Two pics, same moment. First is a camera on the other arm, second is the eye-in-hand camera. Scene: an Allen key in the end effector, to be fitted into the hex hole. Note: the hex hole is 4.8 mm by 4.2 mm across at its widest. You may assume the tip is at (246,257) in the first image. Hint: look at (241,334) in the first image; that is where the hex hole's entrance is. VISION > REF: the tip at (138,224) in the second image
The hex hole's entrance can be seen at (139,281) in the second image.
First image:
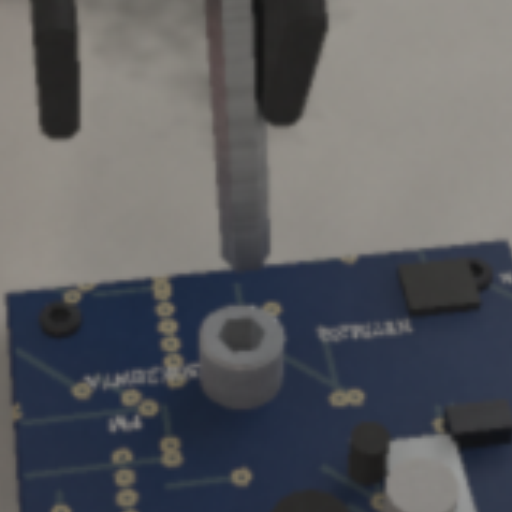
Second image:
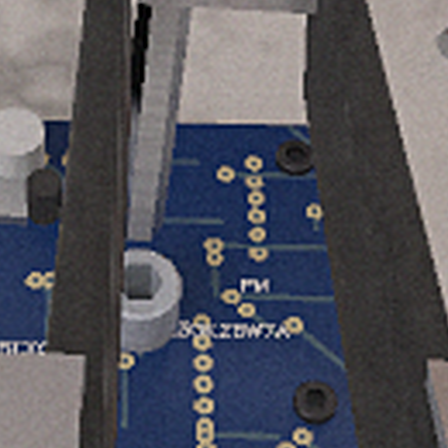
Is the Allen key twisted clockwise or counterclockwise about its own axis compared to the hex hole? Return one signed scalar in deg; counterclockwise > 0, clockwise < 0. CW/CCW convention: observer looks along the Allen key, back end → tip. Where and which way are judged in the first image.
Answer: -1
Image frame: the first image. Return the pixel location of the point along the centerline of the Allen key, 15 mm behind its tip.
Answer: (240,136)
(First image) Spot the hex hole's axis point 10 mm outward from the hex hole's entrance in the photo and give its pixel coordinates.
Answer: (242,264)
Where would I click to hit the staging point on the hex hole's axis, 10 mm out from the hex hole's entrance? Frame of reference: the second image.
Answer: (142,222)
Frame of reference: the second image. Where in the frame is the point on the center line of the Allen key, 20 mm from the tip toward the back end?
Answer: (154,89)
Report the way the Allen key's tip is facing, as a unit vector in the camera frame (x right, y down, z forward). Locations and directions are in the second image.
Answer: [-0.04, 0.70, 0.71]
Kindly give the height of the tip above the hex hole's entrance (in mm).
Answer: 10.4
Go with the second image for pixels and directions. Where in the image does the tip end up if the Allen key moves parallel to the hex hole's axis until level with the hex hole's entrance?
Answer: (135,285)
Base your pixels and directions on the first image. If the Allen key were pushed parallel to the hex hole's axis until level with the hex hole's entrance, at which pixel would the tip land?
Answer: (245,330)
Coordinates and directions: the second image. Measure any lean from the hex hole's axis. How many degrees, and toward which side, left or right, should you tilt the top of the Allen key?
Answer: 2 degrees, left
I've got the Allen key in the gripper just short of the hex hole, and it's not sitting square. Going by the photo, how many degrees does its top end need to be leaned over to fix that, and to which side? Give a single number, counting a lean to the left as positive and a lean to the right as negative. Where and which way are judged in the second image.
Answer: 2°
